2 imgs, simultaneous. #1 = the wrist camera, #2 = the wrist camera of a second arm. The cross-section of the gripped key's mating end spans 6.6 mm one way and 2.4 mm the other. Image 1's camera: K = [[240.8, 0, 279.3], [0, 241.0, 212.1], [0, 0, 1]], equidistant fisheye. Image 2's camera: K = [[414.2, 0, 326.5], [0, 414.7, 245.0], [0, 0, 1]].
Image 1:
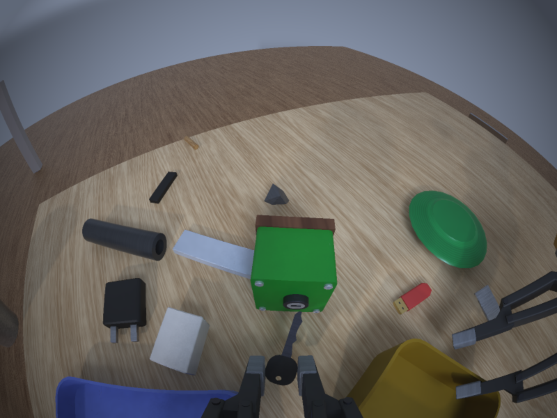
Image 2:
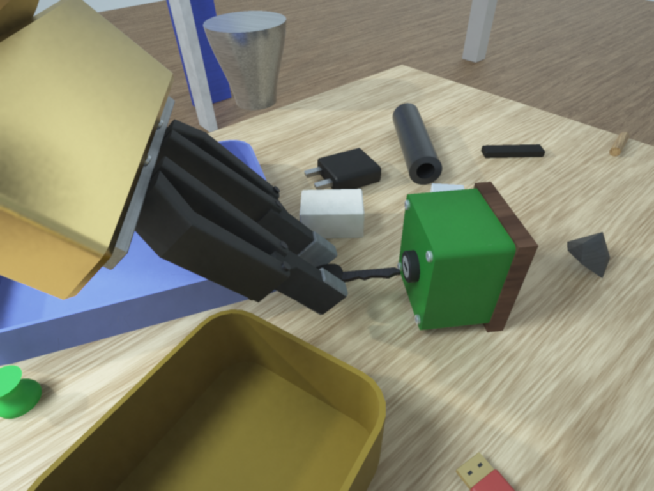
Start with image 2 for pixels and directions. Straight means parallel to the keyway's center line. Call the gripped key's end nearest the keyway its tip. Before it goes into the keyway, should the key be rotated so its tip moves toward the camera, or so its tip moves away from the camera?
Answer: It should be rotated so its tip moves away from the camera.

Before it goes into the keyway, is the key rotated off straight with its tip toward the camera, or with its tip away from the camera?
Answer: It's rotated with its tip toward the camera.

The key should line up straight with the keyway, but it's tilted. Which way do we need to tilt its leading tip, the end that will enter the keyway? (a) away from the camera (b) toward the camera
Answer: a

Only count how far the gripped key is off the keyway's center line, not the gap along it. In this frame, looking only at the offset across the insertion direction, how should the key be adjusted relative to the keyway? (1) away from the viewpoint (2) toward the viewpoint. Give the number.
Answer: 1

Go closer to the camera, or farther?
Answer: Farther.

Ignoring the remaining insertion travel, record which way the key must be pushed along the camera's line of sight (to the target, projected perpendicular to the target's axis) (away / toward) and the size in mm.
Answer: Away, 2.1 mm

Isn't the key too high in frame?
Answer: No

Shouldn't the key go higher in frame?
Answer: Yes

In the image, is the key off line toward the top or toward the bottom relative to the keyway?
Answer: Toward the bottom
